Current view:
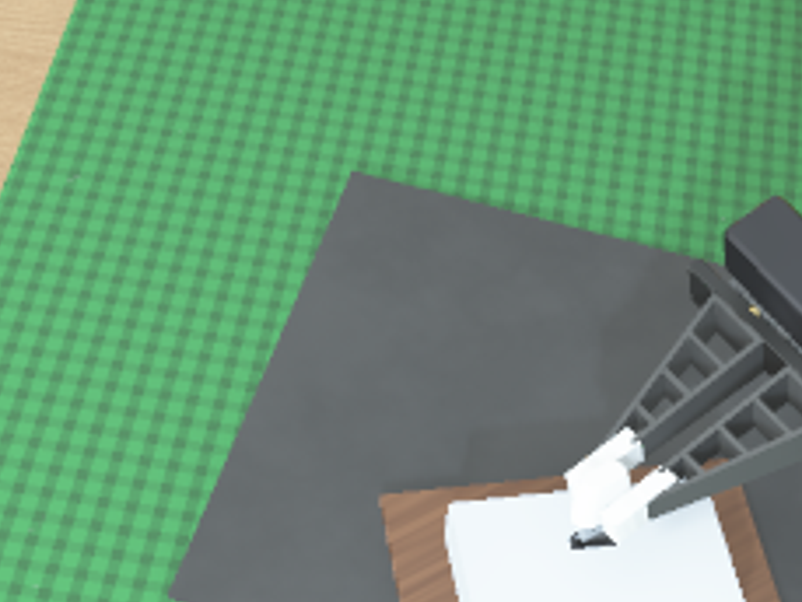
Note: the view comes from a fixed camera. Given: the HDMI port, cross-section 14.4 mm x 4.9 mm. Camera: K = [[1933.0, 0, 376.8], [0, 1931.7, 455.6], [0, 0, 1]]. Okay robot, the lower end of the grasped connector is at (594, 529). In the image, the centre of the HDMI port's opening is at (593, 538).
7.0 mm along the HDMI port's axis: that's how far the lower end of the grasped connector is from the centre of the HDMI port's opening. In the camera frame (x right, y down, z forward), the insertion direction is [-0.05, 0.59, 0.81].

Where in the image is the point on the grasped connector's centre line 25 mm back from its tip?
(603, 480)
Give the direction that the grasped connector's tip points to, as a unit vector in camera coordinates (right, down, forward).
[-0.04, 0.68, 0.73]
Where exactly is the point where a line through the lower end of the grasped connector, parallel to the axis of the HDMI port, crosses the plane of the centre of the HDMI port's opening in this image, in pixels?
(591, 540)
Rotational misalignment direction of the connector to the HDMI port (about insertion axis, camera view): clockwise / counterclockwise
counterclockwise
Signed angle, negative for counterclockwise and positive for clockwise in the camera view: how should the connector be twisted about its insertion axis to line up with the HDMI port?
26°
